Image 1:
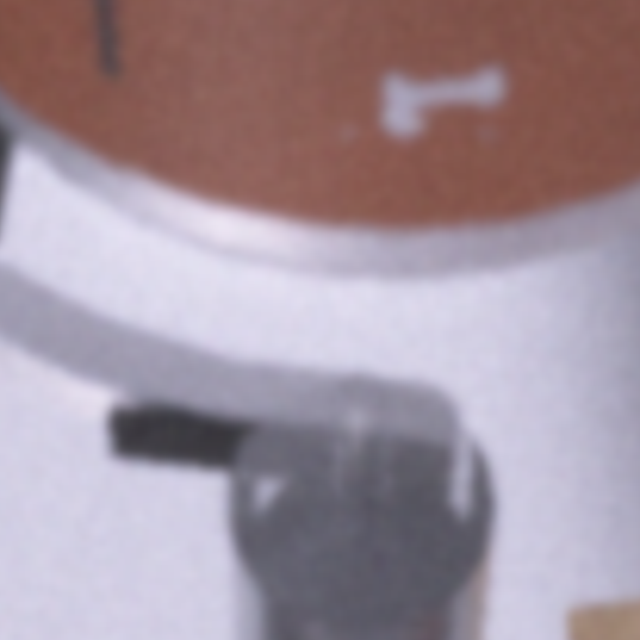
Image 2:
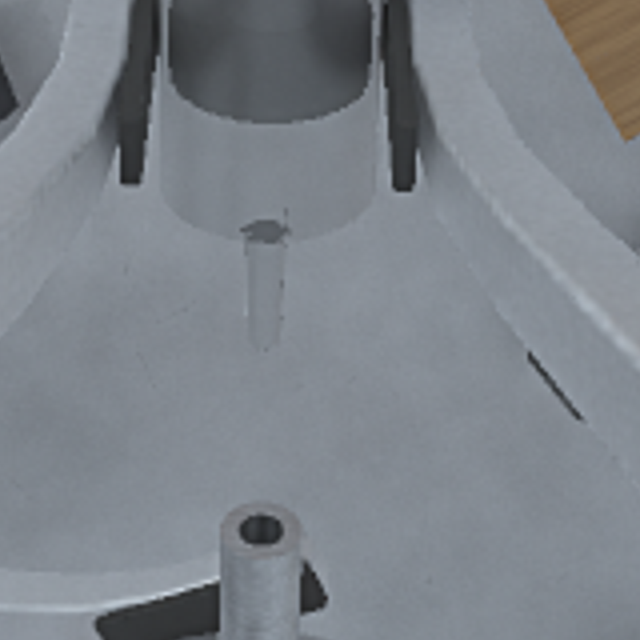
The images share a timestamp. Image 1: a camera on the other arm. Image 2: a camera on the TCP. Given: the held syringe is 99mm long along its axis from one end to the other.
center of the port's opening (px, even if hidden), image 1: (378, 215)
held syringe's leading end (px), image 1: (363, 391)
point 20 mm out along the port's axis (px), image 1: (374, 364)
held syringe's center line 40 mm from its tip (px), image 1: (358, 627)
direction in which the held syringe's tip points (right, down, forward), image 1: [0.02, -0.63, -0.77]
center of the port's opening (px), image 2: (261, 530)
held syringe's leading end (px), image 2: (264, 338)
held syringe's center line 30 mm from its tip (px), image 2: (270, 59)
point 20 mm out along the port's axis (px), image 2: (264, 366)
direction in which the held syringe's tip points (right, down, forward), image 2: [-0.02, 0.90, 0.43]
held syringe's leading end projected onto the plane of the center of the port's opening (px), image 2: (259, 535)
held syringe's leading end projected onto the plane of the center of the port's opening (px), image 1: (367, 216)

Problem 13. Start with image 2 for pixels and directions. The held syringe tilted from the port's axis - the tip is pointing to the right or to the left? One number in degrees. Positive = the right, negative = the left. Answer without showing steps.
0

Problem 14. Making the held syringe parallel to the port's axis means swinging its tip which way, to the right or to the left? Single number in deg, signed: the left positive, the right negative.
0

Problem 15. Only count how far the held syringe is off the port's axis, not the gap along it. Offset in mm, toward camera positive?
1 mm
